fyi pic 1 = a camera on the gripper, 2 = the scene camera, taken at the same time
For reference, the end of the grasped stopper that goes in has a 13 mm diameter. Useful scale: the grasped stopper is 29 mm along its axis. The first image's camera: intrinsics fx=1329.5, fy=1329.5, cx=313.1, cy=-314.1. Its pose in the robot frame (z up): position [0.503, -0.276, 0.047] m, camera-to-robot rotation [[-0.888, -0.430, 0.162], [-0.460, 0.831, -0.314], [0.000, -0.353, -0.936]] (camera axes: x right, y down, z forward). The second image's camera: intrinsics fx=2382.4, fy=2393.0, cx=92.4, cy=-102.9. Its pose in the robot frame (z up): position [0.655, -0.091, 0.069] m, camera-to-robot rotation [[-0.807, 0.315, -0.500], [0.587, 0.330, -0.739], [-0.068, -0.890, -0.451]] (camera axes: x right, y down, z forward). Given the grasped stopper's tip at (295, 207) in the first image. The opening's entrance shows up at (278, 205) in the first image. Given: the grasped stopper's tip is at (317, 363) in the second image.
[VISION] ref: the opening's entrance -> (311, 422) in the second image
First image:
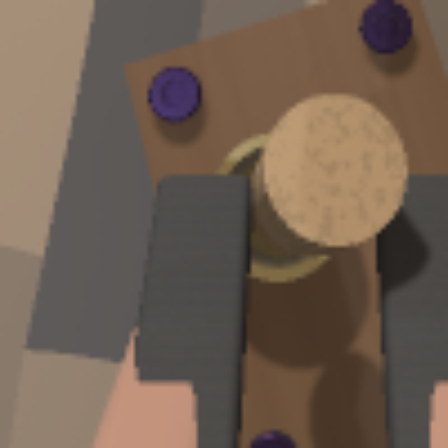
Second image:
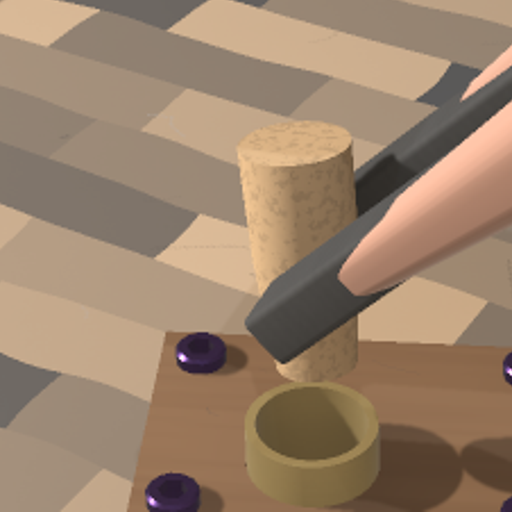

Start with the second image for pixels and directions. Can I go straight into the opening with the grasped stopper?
Not yet. Swing the grasped stopper's tail end 3.7° to the right and 10.6° nearer to the camera, pivoting on its leading end. Move the grasped stopper 0.9 mm to the left and 2.0 mm nearer to the camera. Then push it straight in.
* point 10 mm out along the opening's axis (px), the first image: (275, 206)
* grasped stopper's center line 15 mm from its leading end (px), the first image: (314, 188)
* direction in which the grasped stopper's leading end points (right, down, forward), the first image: [-0.14, 0.47, 0.87]
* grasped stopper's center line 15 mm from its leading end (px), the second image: (305, 251)
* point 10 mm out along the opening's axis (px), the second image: (309, 357)
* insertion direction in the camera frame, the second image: [0.07, 0.89, 0.45]
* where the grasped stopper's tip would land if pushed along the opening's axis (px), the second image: (318, 412)
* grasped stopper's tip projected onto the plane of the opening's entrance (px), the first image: (296, 206)
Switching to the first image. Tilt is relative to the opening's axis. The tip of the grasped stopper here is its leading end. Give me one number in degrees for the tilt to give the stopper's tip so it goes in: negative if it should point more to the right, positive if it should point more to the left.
-8.3°
